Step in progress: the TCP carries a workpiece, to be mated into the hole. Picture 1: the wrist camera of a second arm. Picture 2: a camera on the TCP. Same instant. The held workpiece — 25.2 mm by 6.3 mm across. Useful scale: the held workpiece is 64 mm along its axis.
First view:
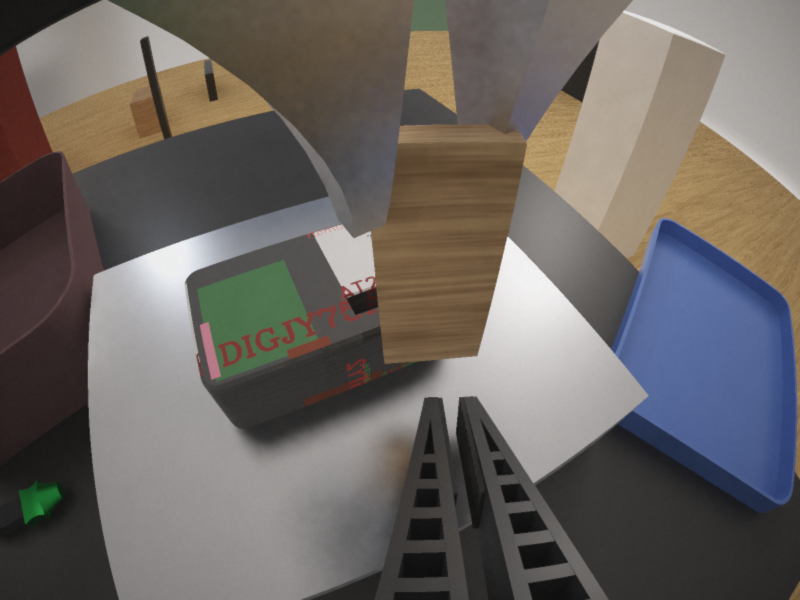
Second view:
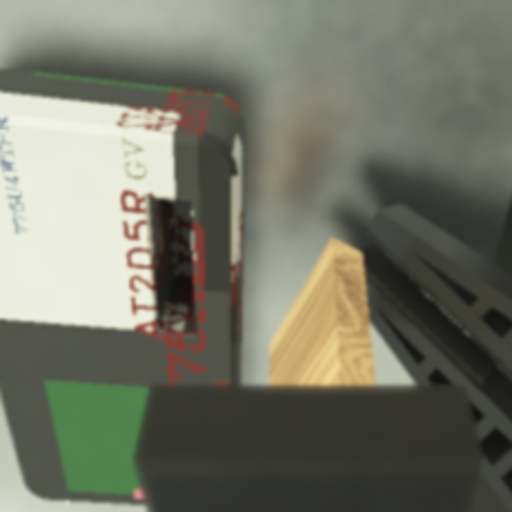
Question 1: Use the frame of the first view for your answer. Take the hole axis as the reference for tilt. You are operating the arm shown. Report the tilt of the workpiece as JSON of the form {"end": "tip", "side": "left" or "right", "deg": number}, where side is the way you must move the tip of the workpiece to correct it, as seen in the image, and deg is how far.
{"end": "tip", "side": "left", "deg": 4}

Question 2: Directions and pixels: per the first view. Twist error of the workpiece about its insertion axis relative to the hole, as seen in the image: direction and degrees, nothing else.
clockwise 23°

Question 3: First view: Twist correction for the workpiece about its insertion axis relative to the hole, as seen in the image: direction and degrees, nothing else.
counterclockwise 23°

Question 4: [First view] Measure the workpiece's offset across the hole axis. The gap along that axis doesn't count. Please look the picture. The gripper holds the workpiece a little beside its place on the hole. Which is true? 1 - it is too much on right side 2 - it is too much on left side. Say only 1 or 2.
1

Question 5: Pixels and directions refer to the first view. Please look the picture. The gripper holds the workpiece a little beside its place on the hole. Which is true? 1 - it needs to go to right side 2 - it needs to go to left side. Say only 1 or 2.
2

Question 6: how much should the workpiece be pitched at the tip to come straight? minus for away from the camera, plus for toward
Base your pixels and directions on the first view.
+2°

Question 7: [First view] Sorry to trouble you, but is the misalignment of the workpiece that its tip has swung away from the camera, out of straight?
Yes

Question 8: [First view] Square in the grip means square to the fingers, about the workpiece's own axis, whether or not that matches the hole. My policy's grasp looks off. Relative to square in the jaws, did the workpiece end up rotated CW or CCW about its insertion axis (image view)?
CW

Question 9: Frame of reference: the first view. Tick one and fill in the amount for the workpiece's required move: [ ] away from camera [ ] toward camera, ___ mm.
Away from camera, 23.4 mm
